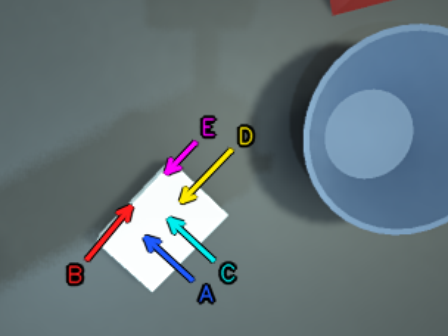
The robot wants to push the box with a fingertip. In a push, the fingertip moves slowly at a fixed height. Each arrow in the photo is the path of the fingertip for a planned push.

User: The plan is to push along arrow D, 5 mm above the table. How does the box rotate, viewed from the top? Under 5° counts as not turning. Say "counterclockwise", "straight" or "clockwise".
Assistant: straight
